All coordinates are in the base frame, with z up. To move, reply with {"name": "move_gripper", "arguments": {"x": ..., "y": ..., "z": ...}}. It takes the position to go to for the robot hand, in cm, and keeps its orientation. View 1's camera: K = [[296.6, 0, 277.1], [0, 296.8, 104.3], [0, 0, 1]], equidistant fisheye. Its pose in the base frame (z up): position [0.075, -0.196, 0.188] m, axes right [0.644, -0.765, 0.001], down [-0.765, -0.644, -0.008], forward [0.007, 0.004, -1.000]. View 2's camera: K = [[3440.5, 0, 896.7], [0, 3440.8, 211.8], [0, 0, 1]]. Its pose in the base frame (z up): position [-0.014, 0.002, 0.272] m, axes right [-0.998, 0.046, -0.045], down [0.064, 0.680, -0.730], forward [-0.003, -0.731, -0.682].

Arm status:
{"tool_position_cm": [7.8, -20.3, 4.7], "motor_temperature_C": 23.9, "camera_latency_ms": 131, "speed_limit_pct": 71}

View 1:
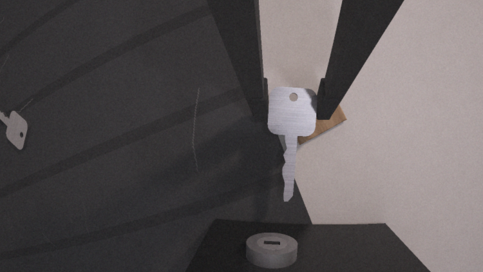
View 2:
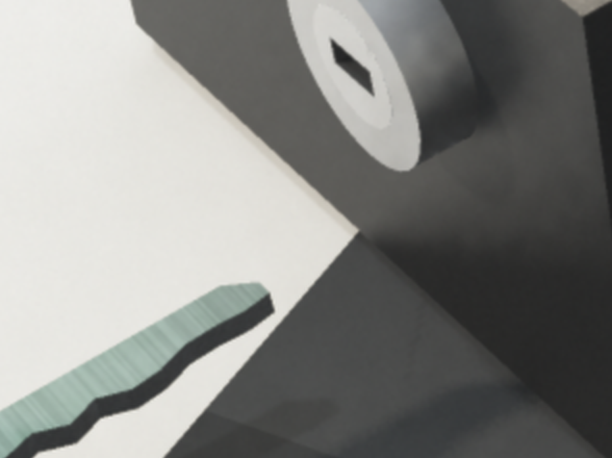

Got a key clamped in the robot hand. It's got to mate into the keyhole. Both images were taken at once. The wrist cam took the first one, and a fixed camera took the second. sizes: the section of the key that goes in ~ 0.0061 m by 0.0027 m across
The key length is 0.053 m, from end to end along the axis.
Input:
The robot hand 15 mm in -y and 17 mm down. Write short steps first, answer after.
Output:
Now at [7.8, -20.3, 4.7]
Move by [0.0, -1.5, -1.7]
x: 7.8 + 0.0 = 7.8
y: -20.3 - 1.5 = -21.8
z: 4.7 - 1.7 = 3.0
Answer: {"name": "move_gripper", "arguments": {"x": 7.8, "y": -21.8, "z": 3.0}}

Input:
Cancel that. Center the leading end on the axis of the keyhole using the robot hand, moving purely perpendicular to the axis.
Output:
{"name": "move_gripper", "arguments": {"x": 7.5, "y": -19.9, "z": 7.2}}
